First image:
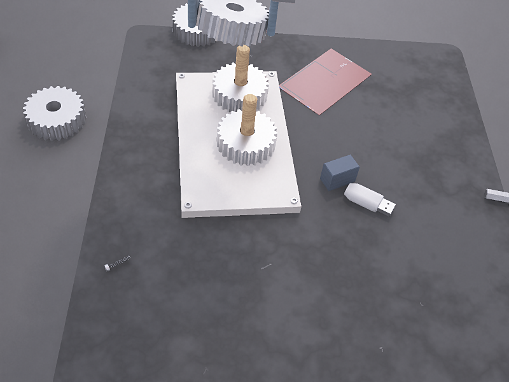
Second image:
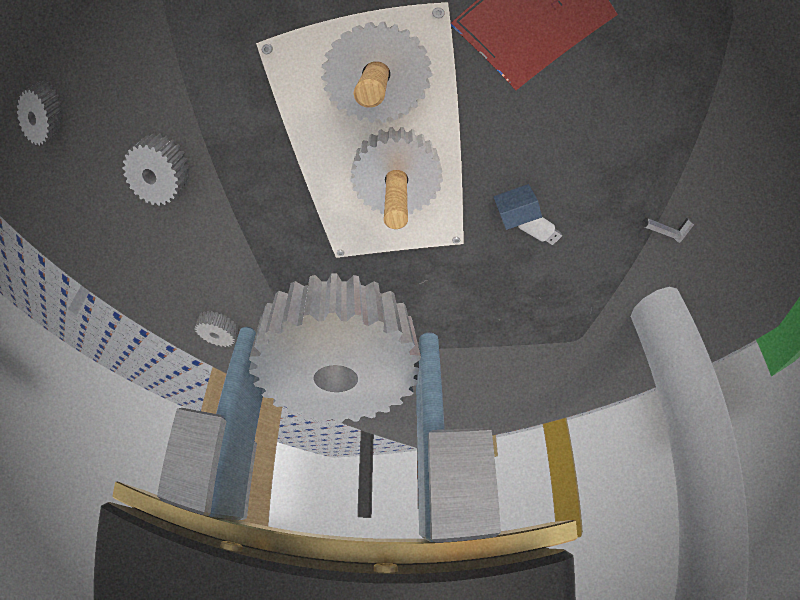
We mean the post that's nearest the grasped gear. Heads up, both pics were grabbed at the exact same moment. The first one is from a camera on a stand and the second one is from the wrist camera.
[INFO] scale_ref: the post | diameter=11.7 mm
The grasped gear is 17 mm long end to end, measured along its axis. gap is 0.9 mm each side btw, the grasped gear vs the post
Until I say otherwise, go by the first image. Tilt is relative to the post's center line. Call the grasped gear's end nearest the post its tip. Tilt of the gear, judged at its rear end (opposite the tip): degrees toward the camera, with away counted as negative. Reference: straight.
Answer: -14°
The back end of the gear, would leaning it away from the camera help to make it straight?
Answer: No
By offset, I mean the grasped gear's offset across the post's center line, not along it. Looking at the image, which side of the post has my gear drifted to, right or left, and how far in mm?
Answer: Left, 19.4 mm
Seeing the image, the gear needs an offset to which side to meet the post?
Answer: The right
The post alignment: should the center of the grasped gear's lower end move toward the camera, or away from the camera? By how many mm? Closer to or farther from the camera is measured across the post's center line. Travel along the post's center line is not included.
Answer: toward, 2.8 mm
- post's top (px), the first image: (250, 97)
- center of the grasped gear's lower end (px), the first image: (230, 29)
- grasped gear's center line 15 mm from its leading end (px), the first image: (234, 10)
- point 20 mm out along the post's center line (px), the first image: (252, 79)
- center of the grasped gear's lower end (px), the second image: (336, 338)
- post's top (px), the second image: (395, 221)
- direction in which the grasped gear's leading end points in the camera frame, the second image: [-0.14, -0.62, 0.77]
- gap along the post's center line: 65.4 mm
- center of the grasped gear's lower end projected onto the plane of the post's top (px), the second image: (354, 218)
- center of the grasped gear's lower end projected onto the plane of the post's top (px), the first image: (227, 93)
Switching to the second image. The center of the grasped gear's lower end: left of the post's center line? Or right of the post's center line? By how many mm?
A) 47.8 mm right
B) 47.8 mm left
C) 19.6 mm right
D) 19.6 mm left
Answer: D
